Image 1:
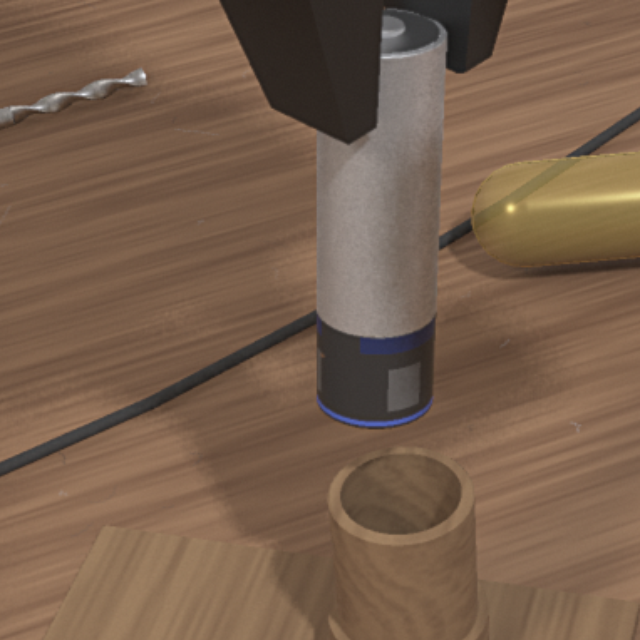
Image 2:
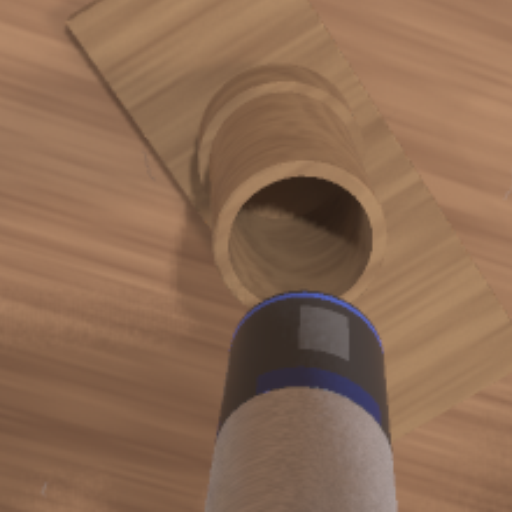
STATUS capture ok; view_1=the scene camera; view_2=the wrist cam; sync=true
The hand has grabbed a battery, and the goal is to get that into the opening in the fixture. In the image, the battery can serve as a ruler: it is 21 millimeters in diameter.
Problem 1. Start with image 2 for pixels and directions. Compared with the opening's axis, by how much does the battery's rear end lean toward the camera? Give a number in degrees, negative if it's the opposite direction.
-1

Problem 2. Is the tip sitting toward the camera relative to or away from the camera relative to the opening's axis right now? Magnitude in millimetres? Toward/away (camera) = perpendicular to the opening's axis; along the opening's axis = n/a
away, 6.5 mm

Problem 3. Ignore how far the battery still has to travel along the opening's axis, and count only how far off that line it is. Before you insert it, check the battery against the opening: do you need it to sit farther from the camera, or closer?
Closer

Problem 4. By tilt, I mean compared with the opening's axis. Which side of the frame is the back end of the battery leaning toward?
Left

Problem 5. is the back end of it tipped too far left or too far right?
left
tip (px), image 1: [374, 399]
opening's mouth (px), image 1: [400, 493]
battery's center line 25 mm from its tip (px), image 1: [376, 277]
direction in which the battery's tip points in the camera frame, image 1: [-0.02, 0.84, 0.55]
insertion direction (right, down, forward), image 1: [0.05, 0.76, 0.65]
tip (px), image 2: [306, 355]
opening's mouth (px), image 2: [300, 243]
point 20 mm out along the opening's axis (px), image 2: [317, 320]
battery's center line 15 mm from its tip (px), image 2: [303, 438]
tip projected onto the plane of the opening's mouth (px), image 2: [292, 284]
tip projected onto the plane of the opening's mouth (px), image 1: [379, 473]
